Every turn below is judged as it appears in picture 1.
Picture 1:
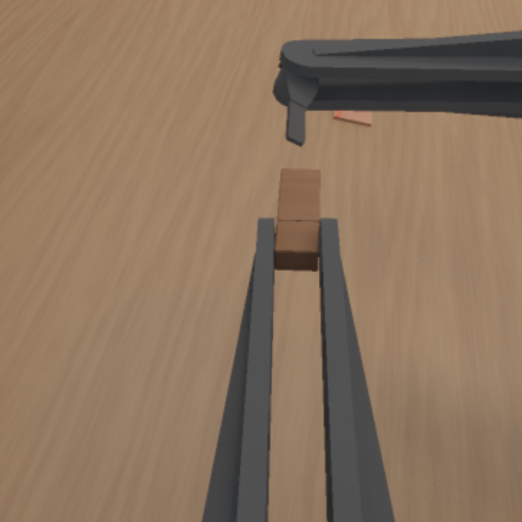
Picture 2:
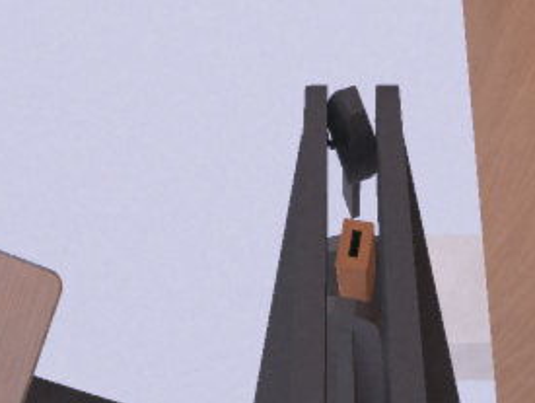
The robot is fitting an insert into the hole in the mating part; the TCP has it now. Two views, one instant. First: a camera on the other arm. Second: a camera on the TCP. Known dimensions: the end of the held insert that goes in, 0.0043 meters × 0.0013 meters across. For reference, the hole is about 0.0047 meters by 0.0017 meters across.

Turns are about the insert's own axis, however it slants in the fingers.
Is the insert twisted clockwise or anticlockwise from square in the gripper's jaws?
Clockwise

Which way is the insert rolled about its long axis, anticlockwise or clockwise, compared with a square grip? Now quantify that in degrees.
Clockwise, 18°
